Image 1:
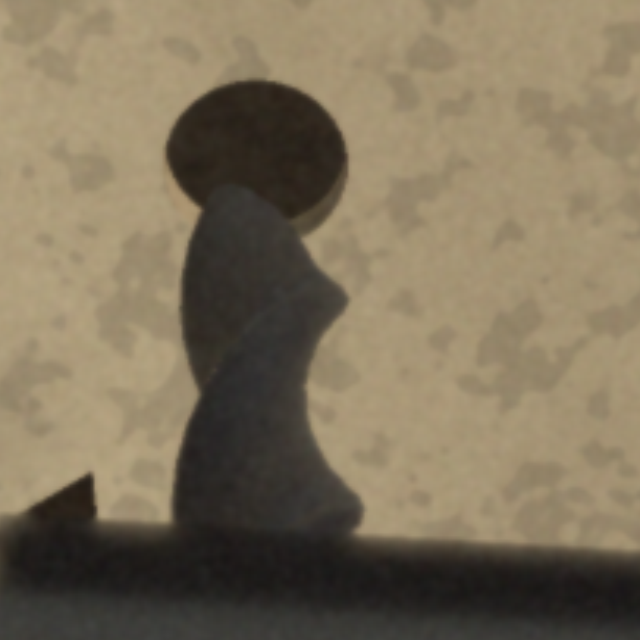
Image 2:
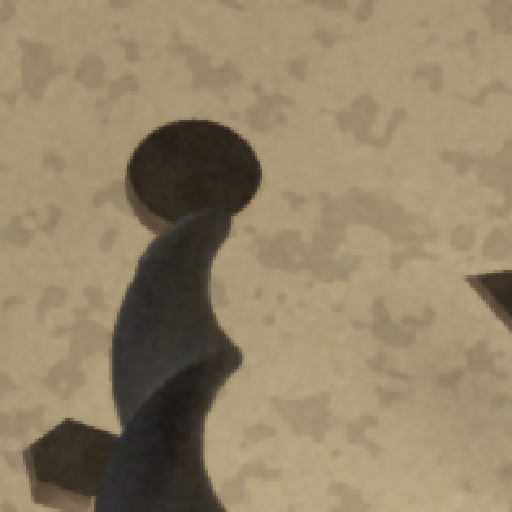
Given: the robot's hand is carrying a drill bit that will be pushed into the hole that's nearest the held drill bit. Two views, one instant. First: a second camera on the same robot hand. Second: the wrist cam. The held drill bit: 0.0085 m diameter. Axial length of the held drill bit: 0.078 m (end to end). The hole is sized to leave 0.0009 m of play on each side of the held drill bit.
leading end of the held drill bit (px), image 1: [263, 247]
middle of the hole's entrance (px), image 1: [255, 166]
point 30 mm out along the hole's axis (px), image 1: [253, 414]
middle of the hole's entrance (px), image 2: [194, 183]
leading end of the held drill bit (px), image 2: [183, 247]
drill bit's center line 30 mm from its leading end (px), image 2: [170, 466]
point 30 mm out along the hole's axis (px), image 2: [183, 378]
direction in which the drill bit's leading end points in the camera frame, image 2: [0.01, -0.30, 0.95]
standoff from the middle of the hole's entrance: 12.0 mm
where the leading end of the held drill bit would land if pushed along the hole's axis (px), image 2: [187, 177]
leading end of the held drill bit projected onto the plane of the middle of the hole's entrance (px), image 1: [264, 159]

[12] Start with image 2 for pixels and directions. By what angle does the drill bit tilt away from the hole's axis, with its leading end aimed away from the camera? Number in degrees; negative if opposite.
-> 1

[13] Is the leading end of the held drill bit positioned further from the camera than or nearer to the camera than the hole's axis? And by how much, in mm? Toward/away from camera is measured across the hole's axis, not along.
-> nearer, 0.4 mm

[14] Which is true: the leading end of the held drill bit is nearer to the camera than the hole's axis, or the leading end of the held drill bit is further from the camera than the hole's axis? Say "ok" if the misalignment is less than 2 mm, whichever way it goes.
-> ok
